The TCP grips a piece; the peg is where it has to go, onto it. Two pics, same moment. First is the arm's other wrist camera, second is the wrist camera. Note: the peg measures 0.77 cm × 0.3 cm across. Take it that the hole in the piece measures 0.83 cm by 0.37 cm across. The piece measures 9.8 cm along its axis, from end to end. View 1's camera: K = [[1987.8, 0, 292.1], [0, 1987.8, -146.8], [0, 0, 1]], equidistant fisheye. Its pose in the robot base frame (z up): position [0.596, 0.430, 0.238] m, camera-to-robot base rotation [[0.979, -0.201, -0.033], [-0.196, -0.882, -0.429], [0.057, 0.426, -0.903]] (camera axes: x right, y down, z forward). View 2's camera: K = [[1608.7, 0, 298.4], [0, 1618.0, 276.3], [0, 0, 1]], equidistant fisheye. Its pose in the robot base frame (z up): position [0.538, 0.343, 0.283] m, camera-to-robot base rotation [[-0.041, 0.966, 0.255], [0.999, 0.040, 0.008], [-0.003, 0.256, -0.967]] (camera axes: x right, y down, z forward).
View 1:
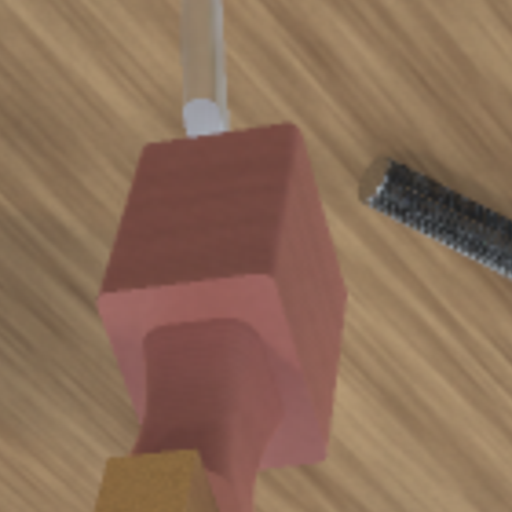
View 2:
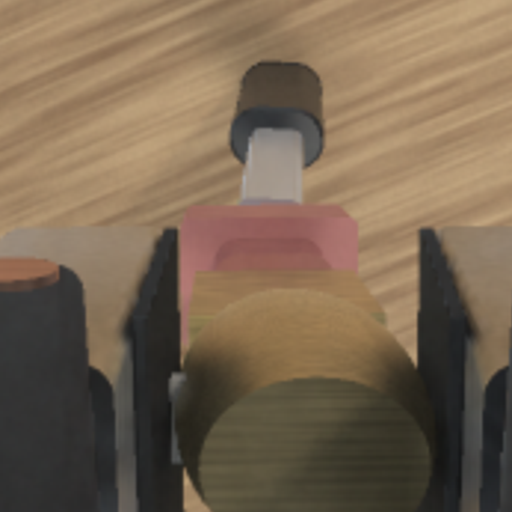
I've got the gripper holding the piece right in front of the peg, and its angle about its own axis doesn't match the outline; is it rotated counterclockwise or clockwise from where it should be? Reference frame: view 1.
It's rotated 3° counterclockwise from where it should be.
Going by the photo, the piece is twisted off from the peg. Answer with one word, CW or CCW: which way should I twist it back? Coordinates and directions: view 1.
CW
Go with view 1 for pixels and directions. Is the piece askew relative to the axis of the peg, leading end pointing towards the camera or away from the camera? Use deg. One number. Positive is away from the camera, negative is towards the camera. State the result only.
1
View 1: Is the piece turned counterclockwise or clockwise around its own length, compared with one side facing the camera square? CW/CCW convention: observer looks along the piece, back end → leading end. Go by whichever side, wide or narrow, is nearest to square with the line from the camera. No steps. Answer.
counterclockwise
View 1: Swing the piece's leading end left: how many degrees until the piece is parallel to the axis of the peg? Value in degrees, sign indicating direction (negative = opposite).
9
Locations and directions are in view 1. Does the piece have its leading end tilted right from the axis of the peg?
yes
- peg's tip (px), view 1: (206, 136)
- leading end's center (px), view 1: (246, 223)
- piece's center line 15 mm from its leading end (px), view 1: (221, 343)
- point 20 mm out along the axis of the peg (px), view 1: (212, 283)
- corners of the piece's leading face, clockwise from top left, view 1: (138, 142), (299, 118), (349, 300), (197, 319)
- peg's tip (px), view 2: (270, 211)
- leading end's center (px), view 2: (264, 262)
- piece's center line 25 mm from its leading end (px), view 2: (271, 289)
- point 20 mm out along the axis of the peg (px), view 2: (266, 253)
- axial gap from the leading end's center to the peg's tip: 12.9 mm
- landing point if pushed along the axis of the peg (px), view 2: (267, 234)
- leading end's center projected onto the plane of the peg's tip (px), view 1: (240, 132)
